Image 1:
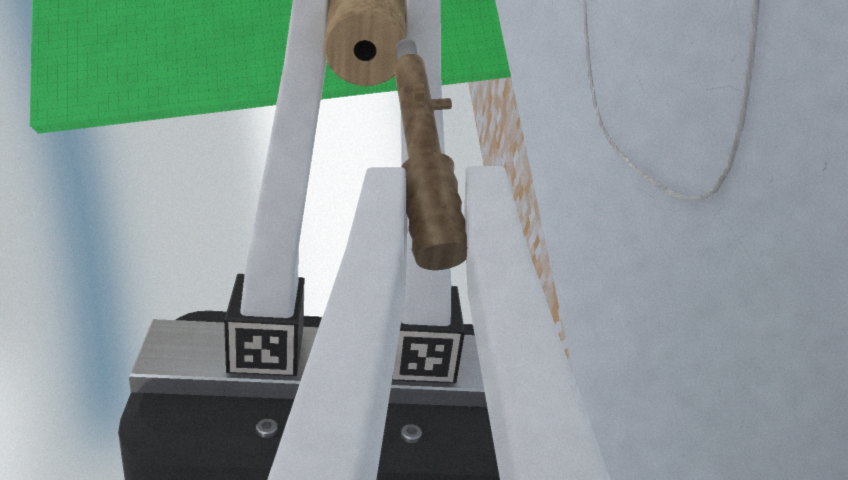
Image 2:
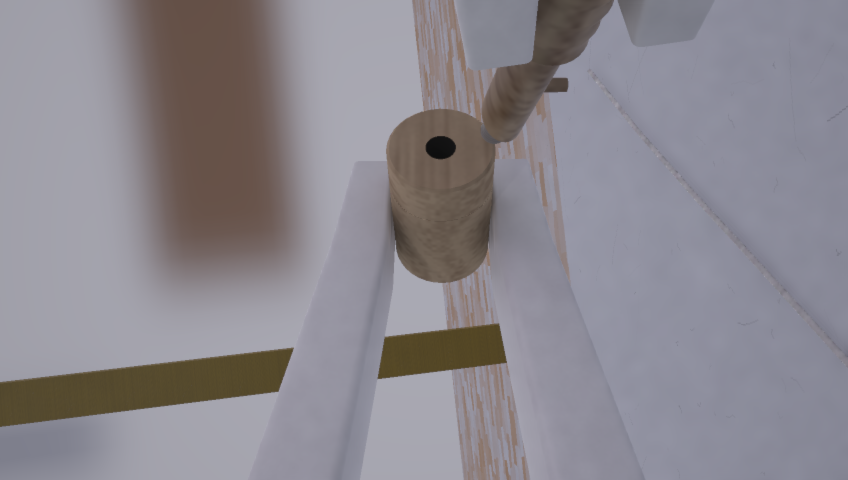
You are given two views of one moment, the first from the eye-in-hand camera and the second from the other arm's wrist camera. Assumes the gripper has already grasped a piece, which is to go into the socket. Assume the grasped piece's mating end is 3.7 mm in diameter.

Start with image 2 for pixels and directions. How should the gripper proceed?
Swing the piece's tail end 9.1° left and 17.7° away from the camera, pivoting on its tip. Move the piece 7 mm left and 2 mm toward the camera. Then guide it straight in.
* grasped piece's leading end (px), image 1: (405, 45)
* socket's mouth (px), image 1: (365, 50)
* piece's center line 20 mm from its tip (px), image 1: (420, 132)
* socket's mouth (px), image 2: (440, 147)
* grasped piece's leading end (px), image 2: (493, 131)
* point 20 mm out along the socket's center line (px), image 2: (439, 34)
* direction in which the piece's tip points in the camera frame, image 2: [-0.12, 0.26, 0.96]
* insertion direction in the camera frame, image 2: [0.03, 0.55, 0.84]
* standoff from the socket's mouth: 1 mm
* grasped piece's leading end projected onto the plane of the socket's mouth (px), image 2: (493, 135)
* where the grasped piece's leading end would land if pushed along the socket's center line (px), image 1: (405, 44)
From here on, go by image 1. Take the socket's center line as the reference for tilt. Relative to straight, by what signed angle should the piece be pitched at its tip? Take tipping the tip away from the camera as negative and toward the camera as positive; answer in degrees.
-18.7°
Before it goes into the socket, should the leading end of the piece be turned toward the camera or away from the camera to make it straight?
away
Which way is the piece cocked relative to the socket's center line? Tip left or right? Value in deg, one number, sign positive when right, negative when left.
-6.8
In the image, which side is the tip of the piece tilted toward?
Left
